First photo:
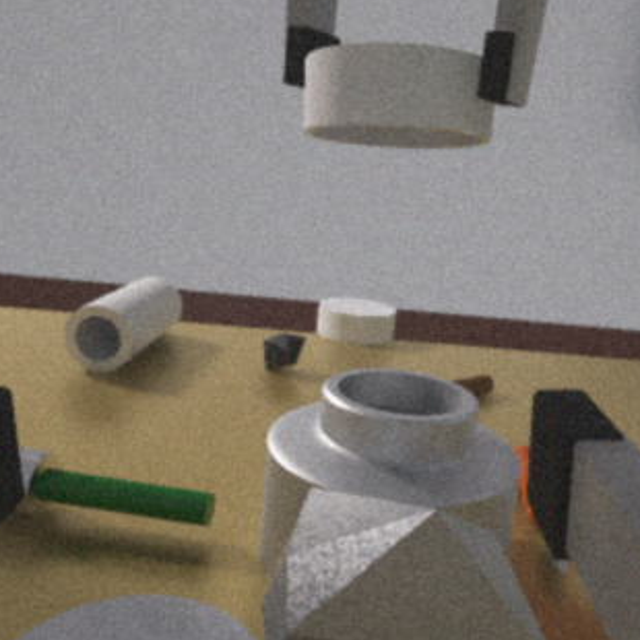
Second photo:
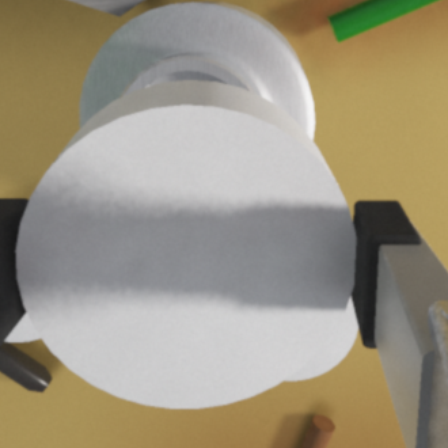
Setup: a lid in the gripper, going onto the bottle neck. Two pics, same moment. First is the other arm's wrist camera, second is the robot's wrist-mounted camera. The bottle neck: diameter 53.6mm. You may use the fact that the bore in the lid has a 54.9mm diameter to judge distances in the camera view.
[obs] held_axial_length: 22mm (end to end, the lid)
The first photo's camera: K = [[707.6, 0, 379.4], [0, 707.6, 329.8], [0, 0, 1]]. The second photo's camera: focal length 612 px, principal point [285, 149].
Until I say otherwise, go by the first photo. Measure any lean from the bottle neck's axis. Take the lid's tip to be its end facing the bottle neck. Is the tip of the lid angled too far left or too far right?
Too far right
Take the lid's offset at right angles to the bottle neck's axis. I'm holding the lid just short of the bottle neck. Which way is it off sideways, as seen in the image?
Left.
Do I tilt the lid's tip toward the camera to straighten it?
No.
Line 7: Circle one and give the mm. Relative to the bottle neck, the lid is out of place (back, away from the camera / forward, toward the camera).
Back, away from the camera, 4.7 mm
